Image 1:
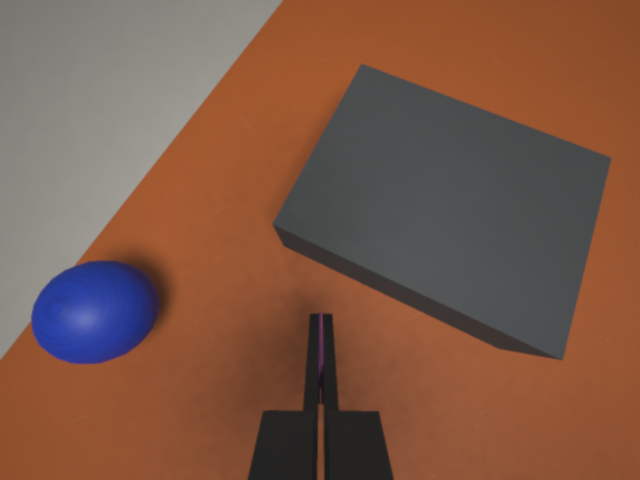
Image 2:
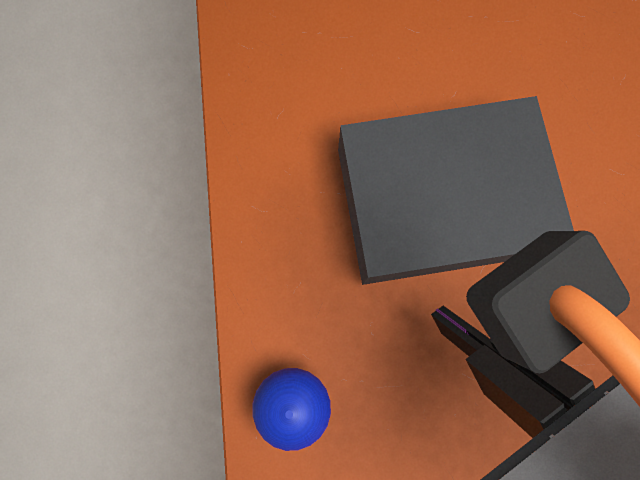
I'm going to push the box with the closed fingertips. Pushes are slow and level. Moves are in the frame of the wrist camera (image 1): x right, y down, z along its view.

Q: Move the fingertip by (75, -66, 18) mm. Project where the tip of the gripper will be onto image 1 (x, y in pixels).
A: (452, 205)

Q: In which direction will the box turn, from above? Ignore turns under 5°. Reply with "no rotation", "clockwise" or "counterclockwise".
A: counterclockwise
